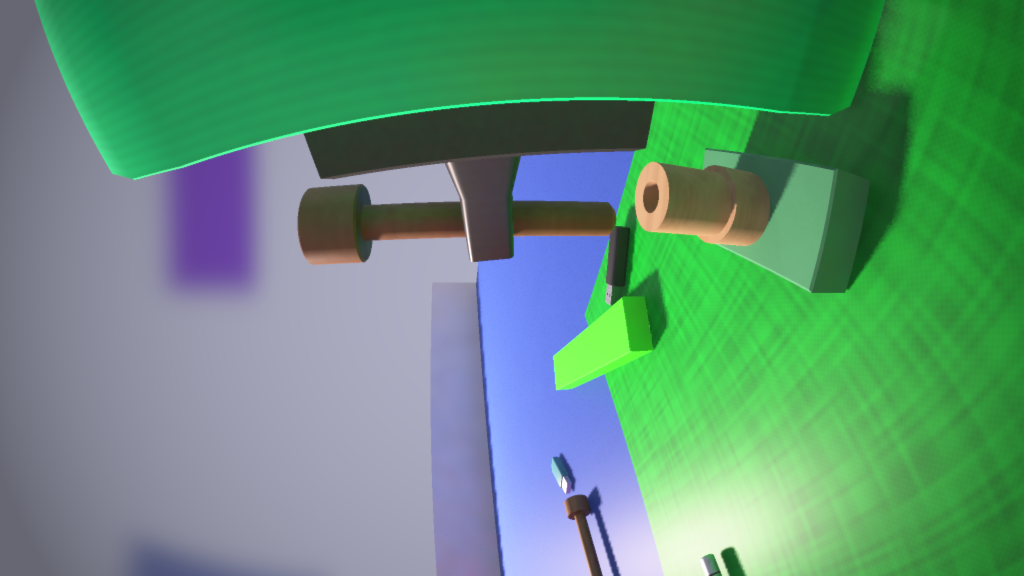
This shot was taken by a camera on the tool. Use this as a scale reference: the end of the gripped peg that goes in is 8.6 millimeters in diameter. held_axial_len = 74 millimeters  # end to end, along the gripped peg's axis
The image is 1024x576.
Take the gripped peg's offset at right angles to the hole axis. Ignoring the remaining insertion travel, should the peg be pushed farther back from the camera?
Yes.
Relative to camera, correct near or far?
Far
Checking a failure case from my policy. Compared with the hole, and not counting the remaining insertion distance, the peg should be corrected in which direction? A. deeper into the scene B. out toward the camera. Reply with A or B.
A
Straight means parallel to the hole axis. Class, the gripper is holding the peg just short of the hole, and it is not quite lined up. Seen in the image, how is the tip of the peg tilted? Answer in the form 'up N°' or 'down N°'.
up 3°
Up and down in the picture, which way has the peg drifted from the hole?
Down
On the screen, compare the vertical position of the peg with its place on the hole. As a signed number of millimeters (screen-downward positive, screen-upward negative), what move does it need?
-6.7 mm
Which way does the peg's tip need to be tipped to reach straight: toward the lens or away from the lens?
Away from the lens, by 2°.
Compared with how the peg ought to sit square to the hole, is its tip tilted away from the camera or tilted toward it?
Toward it
